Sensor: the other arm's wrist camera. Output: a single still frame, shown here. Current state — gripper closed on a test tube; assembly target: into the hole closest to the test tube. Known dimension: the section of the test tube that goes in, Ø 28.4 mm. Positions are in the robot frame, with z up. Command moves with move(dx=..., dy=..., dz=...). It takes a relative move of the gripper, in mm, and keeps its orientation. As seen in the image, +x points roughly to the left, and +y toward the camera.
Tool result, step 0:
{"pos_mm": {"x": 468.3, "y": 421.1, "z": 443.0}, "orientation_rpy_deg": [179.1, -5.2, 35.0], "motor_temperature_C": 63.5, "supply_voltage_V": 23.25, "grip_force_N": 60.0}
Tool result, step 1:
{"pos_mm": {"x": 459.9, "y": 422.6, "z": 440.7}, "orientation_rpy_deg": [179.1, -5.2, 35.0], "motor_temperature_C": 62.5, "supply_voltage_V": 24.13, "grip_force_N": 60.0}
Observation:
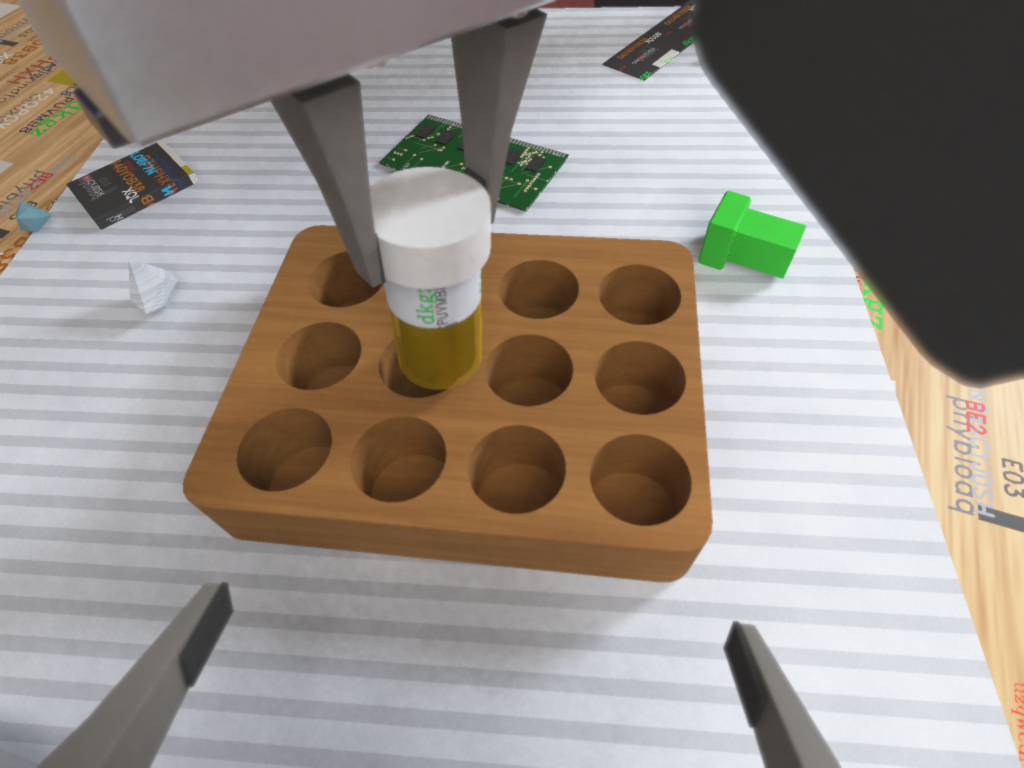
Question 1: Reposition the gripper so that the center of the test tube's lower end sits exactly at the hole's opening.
move(dx=7.3, dy=-4.1, dz=-6.0)
